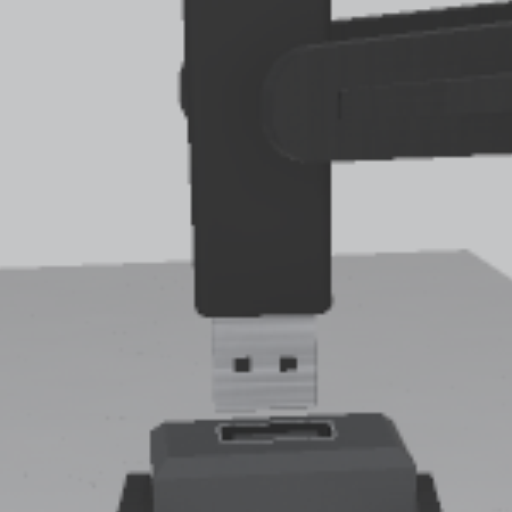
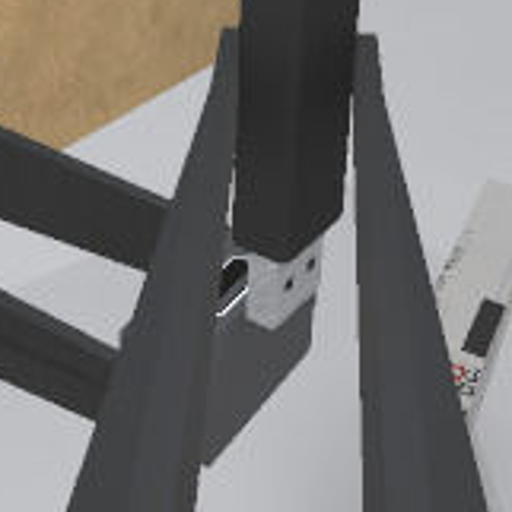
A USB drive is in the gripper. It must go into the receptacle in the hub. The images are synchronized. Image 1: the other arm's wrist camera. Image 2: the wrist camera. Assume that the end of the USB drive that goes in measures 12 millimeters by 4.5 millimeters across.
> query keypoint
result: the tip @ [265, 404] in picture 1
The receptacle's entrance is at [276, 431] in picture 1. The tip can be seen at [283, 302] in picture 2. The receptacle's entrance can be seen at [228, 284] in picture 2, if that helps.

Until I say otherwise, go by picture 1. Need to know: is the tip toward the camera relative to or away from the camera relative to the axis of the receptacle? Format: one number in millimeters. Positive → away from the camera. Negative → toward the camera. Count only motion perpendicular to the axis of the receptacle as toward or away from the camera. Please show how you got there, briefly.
Picture 1: tip at [265, 404], receptacle at [276, 431]
Picture 2: tip at [283, 302], receptacle at [228, 284]
Let g be the gap along the axis, d the offset away from picture 1's camera, and s the offset to the right in picture 1
s ≈ -1.3 mm
In picture 1 it looks 3.2 mm out along the axis: 0.93 g + 0.36 d = 3.2
In picture 2 it looks 7.6 mm across the axis (right is positive): 0.81 d - 0.59 s = 7.6
Solving: g = 0.2 mm, d = 8.4 mm
Answer: 8.4
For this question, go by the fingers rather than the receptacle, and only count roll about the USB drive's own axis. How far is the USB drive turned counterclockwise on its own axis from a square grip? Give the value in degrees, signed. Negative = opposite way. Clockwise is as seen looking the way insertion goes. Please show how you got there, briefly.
Across its tip, its midline runs from [214, 405] to [315, 402]
Square in the fingers, that would run from [222, 414] to [306, 393]
So it's rolled about 31° clockwise
Answer: -31
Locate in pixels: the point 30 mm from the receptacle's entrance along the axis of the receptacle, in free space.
[274, 163]
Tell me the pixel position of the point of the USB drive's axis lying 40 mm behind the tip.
[257, 53]
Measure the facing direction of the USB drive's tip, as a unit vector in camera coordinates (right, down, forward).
[0.02, 0.92, 0.38]
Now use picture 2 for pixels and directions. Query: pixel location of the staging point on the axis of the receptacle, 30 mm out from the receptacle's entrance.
[234, 96]
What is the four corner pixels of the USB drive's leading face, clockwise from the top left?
[245, 319], [293, 275], [320, 287], [273, 331]
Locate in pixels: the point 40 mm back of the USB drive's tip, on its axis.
[299, 39]
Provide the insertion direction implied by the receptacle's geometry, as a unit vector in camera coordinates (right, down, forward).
[-0.05, 0.89, 0.45]
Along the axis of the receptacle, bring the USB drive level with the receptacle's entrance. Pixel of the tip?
[283, 303]
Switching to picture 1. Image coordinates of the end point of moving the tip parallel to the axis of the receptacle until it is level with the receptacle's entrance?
[265, 405]
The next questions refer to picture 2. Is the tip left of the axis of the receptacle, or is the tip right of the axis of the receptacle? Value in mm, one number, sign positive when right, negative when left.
7.7
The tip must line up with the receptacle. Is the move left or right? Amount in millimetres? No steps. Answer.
Left, 7.7 mm
